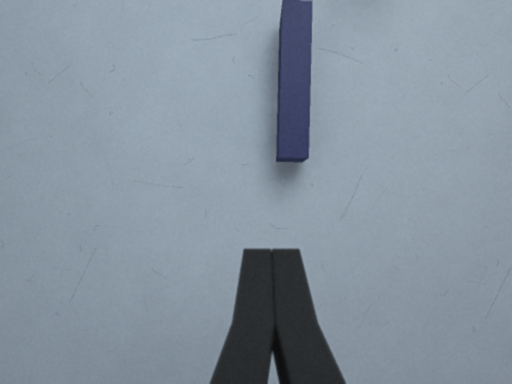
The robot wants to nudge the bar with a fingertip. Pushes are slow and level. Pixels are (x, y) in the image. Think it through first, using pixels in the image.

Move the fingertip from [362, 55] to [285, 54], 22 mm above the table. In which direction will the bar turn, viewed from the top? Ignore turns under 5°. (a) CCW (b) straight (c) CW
Center of mass: [293, 86]
Looking along the push, its line passes 24 mm right of the center of mass.
Pushing on the right turns it counterclockwise.
Answer: a
